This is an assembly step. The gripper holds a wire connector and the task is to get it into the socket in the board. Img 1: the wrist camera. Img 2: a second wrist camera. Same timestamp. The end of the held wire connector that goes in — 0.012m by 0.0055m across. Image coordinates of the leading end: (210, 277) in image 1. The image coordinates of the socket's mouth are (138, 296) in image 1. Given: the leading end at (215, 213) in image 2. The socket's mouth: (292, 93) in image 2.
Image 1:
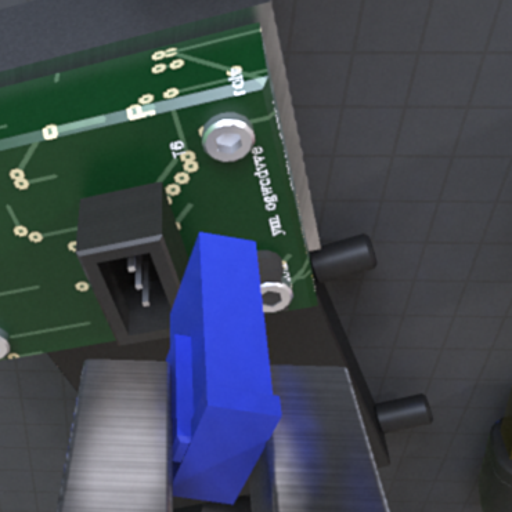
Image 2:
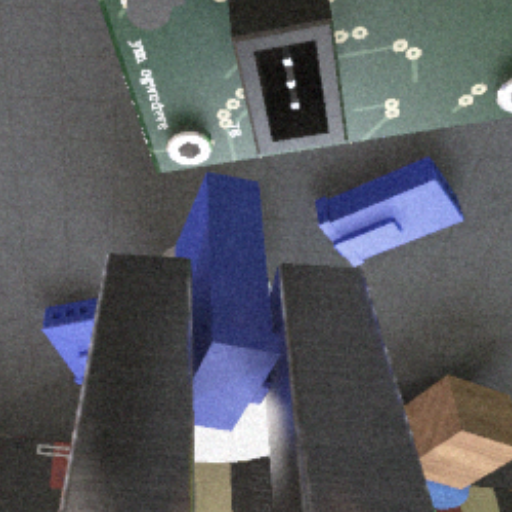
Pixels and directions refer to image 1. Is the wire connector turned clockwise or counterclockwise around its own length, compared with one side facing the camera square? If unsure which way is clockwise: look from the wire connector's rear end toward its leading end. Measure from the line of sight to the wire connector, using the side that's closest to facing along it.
clockwise

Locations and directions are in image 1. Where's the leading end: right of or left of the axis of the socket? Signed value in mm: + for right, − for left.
7.7

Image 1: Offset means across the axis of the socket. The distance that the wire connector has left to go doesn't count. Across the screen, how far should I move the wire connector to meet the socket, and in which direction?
7.7 mm to the left

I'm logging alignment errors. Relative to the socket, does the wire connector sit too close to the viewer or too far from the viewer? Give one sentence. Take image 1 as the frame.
It sits too close to the viewer.

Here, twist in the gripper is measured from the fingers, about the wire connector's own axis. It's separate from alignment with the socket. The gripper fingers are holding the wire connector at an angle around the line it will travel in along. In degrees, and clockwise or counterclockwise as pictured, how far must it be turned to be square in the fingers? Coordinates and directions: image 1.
11 degrees, counterclockwise

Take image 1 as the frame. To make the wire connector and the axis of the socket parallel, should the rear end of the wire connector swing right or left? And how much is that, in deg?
0 degrees

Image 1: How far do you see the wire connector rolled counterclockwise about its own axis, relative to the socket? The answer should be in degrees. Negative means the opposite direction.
-28

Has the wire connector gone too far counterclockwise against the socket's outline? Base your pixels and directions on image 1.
No

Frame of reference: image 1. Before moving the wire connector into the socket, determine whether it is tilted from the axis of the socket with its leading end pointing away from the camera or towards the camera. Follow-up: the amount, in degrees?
0 degrees

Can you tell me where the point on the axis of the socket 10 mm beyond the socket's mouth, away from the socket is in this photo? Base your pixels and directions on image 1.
(137, 363)

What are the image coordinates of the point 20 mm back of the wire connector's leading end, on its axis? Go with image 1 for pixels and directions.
(220, 445)

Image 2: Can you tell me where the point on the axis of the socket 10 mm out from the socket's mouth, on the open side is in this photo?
(302, 161)

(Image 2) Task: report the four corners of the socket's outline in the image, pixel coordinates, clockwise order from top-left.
(253, 51), (315, 39), (329, 133), (272, 142)

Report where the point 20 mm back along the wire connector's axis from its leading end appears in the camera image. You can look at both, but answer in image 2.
(222, 377)

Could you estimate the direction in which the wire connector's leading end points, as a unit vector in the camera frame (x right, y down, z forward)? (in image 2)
[0.05, -0.70, 0.71]

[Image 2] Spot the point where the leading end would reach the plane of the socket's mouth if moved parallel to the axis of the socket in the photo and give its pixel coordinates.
(213, 164)

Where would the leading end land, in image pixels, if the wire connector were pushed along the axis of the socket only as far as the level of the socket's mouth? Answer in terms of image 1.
(207, 228)

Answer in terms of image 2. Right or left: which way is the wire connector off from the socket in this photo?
It's off to the left.

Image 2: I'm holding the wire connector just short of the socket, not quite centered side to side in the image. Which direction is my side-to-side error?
Leftward.
